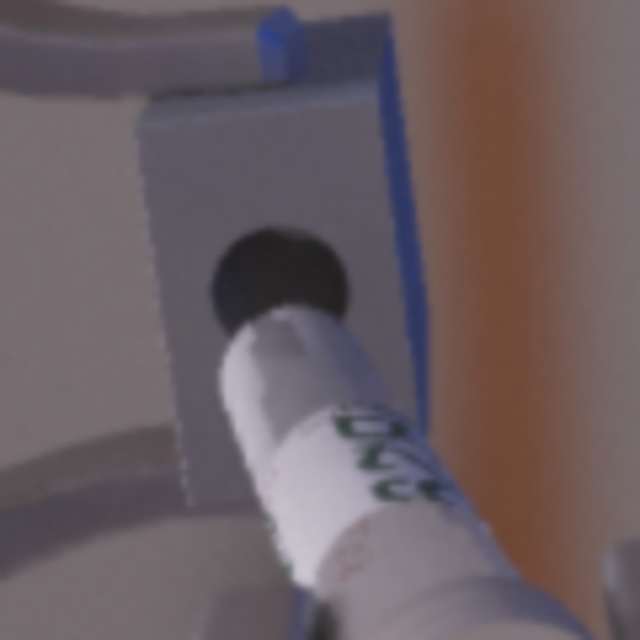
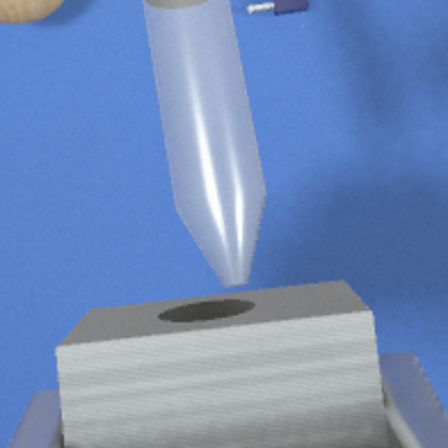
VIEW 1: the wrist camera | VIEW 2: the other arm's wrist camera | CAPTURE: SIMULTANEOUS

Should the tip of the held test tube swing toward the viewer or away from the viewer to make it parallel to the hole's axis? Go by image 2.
away
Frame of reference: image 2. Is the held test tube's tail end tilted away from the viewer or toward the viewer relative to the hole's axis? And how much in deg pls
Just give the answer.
13° away
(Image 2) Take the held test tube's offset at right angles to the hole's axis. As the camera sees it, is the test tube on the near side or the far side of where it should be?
the near side
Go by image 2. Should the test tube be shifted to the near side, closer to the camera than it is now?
No
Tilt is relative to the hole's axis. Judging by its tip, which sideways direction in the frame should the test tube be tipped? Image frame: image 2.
Left
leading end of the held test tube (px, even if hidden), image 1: [276, 346]
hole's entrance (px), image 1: [280, 292]
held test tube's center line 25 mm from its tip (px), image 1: [314, 418]
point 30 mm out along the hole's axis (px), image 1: [250, 409]
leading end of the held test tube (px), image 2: [235, 285]
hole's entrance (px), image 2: [207, 310]
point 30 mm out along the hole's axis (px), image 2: [184, 92]
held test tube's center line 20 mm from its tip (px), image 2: [211, 144]
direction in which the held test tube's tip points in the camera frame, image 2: [0.18, 0.94, -0.29]
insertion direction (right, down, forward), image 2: [0.11, 0.99, -0.07]
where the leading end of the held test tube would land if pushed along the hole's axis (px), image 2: [238, 307]
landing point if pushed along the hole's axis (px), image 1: [279, 335]
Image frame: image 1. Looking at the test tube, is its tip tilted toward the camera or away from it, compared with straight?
away
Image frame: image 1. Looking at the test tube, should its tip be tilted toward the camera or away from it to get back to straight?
toward
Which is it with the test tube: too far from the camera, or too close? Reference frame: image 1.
Too far from the camera, 4 mm.
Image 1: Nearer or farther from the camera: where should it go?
nearer
